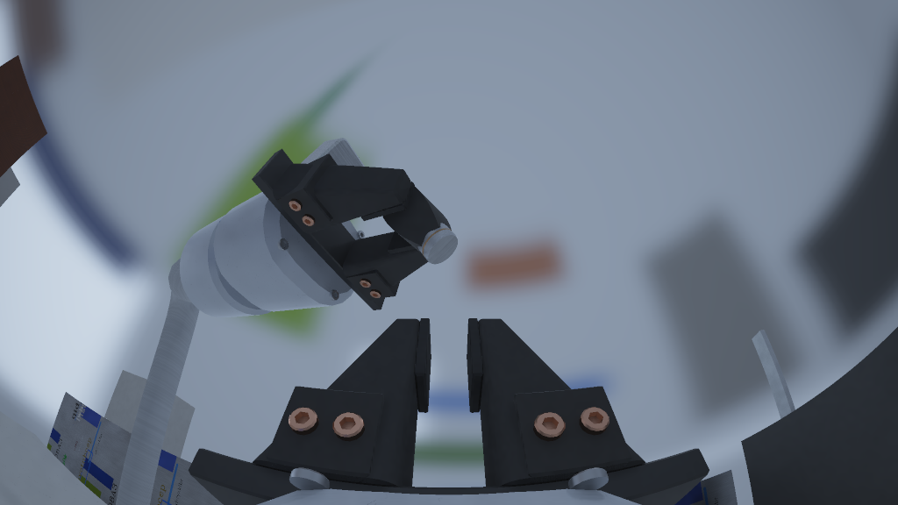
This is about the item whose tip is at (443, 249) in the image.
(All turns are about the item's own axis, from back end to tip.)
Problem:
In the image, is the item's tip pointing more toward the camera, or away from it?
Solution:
toward

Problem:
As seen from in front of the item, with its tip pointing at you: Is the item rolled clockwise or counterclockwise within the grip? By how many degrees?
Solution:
12° counterclockwise

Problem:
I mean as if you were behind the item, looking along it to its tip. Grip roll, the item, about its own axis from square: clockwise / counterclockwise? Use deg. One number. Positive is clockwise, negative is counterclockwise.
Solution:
12
